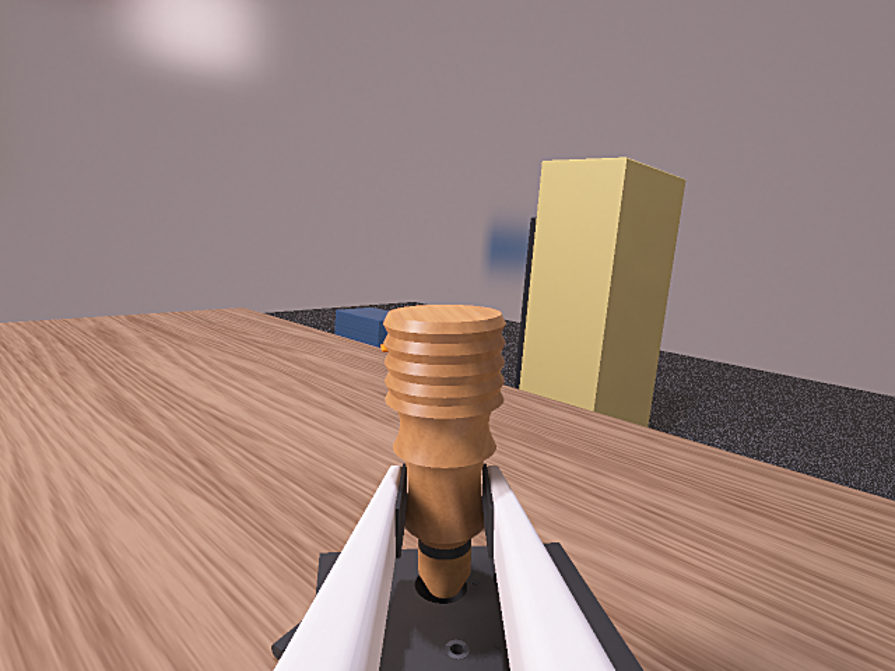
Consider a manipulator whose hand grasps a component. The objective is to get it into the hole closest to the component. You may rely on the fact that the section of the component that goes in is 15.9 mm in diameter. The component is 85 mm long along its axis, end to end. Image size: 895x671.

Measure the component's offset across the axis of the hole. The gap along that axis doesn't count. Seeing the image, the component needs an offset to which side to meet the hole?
The left

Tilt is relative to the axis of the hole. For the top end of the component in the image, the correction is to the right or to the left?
right

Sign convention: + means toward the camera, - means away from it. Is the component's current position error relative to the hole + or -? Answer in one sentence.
The error is +.
